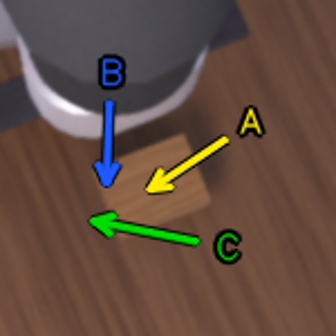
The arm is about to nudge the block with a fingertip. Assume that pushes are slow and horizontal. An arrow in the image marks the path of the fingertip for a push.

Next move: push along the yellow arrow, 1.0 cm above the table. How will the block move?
It slides along with almost no turn.
